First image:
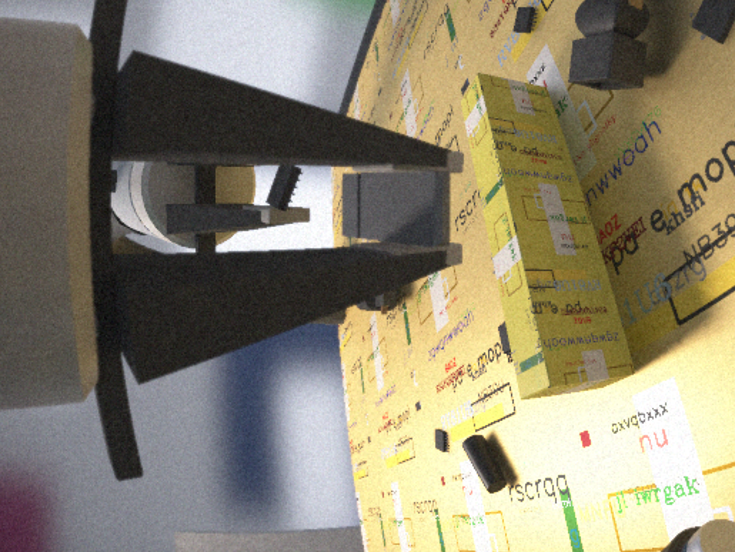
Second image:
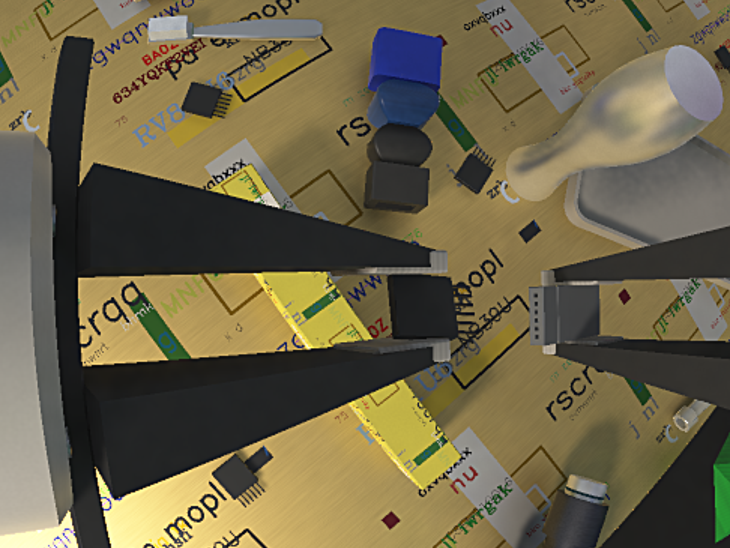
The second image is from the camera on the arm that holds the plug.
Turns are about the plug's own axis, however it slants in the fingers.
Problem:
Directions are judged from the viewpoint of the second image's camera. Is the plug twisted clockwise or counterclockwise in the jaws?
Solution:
counterclockwise

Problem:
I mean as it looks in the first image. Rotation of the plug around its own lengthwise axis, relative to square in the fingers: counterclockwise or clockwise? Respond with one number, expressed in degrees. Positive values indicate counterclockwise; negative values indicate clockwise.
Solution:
-19
